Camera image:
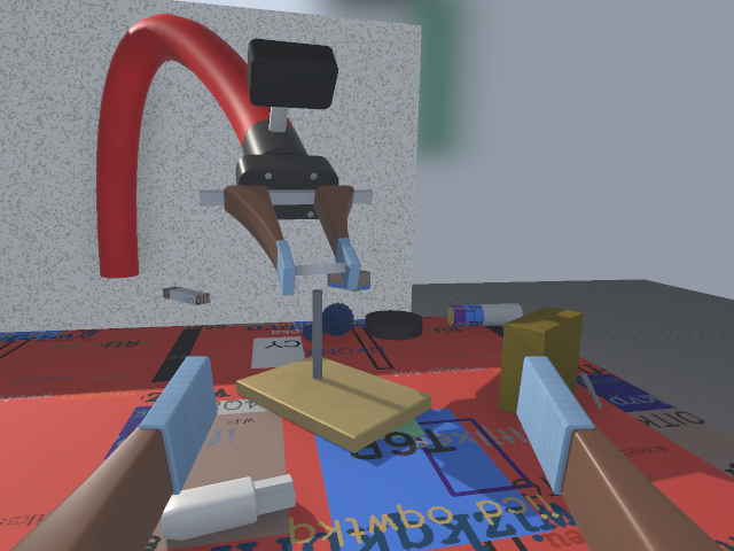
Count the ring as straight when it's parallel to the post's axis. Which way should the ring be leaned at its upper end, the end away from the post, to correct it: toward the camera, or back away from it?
Toward the camera
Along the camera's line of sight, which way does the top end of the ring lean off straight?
Away from the camera
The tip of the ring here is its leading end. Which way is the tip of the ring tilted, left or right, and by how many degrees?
Right, 4 degrees
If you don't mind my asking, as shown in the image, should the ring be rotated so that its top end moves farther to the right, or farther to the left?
Its top end should move 4° farther to the right.
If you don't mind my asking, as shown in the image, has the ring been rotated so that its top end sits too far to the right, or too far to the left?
Its top end sits 4° too far to the left.
